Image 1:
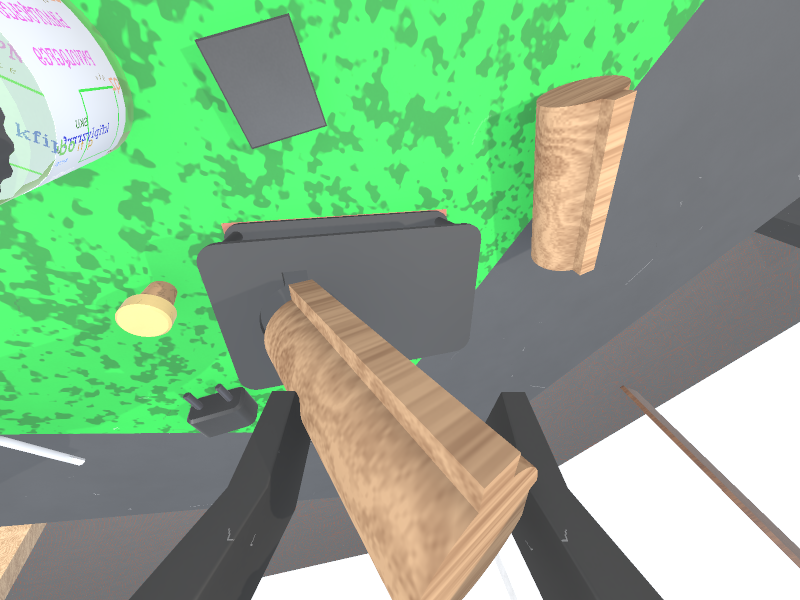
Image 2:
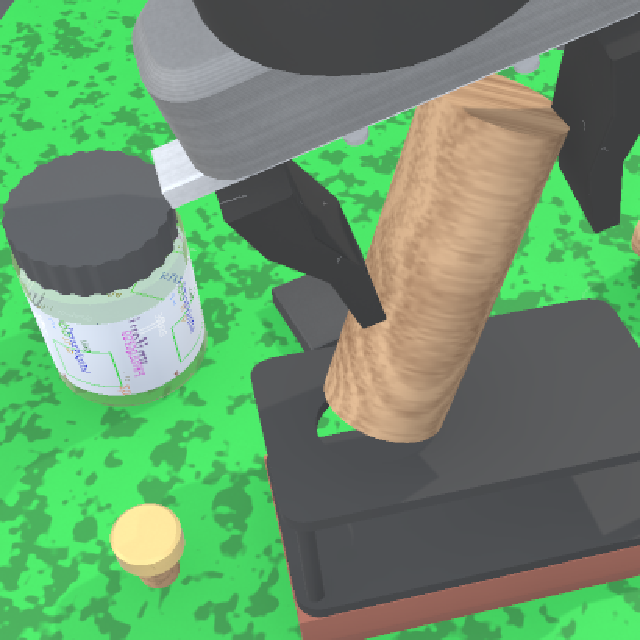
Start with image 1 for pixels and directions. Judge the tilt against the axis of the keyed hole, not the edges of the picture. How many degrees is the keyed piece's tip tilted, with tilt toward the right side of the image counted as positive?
-20°
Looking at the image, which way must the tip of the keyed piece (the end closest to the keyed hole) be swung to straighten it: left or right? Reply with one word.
right
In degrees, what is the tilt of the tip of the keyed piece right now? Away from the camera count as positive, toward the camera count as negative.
+4°
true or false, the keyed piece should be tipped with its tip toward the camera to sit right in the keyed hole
true
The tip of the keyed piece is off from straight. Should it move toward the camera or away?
toward
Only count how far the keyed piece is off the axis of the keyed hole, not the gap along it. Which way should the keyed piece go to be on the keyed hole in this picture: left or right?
left
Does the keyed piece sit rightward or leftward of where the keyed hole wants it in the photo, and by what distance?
Rightward, 2 mm
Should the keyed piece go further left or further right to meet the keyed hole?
left
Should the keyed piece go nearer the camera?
Yes
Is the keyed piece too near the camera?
No
